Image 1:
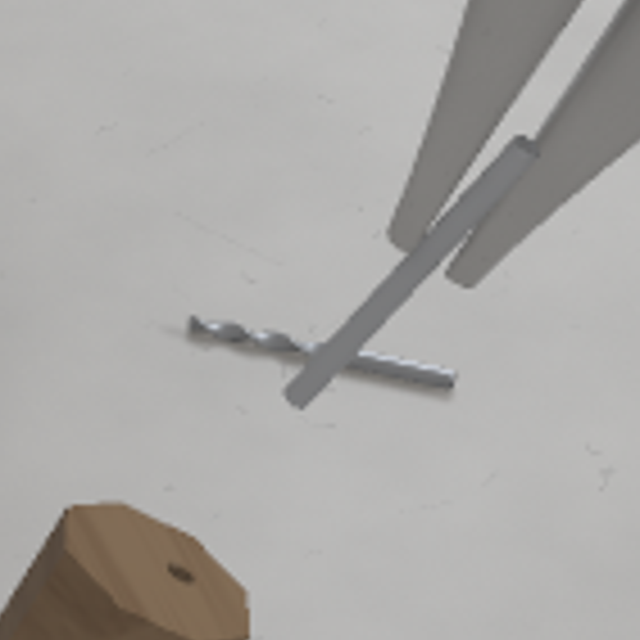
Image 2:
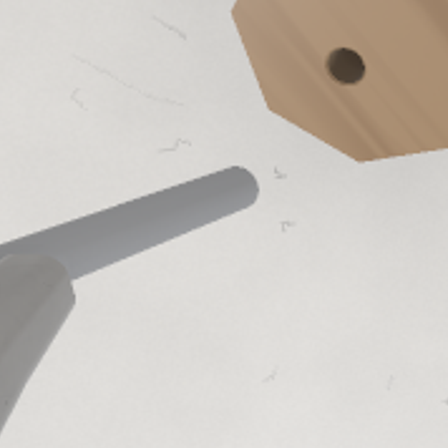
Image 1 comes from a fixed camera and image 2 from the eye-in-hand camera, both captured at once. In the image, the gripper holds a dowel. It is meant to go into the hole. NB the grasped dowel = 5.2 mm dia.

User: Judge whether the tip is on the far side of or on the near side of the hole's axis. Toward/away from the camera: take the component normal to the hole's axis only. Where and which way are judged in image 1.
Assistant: far side
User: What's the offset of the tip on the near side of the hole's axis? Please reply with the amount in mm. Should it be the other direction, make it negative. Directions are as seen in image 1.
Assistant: -1.2
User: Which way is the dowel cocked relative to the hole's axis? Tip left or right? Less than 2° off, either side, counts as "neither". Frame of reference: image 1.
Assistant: left
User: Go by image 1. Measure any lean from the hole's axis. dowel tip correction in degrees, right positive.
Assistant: 8
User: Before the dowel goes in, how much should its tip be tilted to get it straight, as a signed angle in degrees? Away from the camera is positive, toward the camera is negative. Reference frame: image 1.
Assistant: -13°
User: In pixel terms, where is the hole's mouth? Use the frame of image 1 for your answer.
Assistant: (181, 572)
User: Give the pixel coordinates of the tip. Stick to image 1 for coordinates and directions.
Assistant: (294, 399)
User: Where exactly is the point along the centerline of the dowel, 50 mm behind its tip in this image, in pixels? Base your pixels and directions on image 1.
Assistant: (467, 211)
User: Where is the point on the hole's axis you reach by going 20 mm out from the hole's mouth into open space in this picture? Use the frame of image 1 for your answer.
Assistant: (236, 489)
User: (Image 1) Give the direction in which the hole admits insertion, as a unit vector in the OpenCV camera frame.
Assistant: [-0.46, 0.70, 0.55]
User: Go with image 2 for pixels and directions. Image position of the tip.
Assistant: (239, 187)
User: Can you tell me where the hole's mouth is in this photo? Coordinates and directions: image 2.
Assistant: (345, 66)
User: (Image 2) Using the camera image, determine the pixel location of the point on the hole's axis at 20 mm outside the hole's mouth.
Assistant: (298, 114)
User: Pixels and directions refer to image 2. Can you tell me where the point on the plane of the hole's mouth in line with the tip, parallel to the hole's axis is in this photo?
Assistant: (346, 74)
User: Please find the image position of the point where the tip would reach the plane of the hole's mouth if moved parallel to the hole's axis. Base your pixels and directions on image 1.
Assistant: (181, 570)
